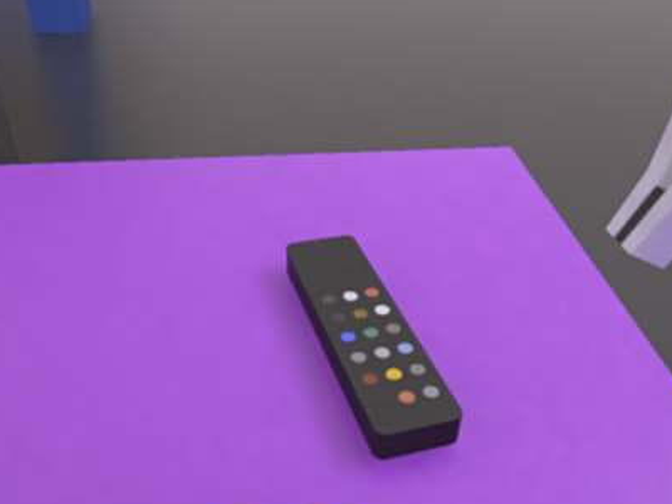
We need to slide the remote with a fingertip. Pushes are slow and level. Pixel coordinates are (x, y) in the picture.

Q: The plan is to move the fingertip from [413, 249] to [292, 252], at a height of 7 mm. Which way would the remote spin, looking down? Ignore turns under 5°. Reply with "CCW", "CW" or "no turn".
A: CCW
